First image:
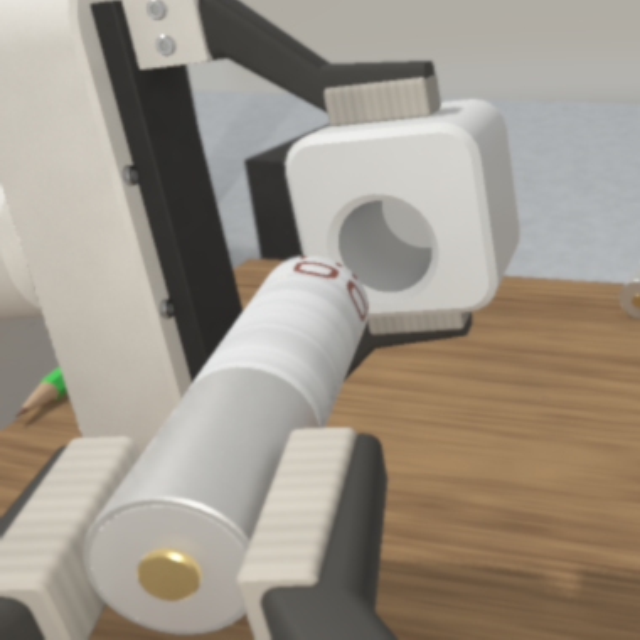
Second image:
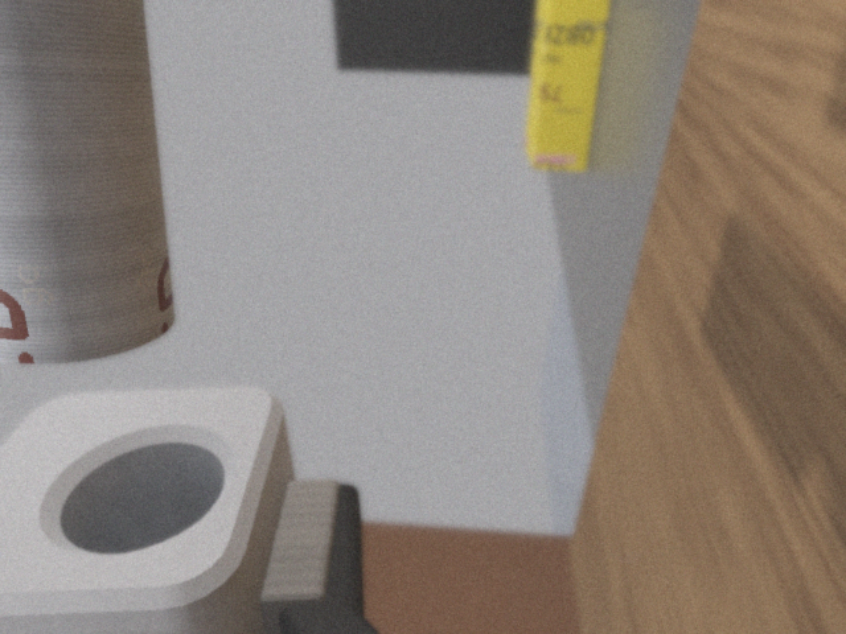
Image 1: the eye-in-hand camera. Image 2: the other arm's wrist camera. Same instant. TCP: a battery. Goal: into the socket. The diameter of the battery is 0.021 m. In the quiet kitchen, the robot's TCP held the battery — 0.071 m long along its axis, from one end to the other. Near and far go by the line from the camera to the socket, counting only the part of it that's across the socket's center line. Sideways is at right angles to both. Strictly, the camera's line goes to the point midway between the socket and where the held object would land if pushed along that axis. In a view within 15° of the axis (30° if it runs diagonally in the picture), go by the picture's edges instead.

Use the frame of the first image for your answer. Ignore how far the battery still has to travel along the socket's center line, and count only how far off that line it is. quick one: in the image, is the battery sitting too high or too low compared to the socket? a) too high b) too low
b
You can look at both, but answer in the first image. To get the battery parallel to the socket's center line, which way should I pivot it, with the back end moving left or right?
Left
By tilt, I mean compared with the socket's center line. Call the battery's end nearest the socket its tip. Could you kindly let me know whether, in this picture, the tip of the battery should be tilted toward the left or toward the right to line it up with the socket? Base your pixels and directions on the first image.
The tip should be tilted toward the right.
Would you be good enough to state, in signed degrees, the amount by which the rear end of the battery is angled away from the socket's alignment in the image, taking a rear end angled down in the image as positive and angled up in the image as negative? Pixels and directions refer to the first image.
+4°
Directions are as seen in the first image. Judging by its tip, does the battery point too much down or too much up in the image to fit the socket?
up
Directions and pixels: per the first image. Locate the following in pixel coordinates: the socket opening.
(382,250)
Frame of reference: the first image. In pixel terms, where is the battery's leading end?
(316,304)
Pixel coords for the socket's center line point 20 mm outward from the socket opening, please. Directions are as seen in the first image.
(352,281)
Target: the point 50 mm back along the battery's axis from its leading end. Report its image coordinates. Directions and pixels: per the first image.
(229,463)
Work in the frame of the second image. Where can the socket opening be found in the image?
(142,482)
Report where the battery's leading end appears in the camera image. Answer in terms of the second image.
(79,328)
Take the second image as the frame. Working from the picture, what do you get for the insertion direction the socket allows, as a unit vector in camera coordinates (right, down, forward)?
[0.04, 0.88, 0.48]
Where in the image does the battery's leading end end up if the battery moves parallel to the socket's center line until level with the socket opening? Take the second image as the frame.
(139,507)
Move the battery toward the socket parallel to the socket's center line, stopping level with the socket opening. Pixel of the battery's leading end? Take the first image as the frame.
(362,257)
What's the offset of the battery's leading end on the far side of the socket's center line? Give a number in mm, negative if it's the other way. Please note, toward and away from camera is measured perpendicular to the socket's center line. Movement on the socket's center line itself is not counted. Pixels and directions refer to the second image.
-5.1
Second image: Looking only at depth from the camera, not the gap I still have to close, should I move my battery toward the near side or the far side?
Toward the far side.
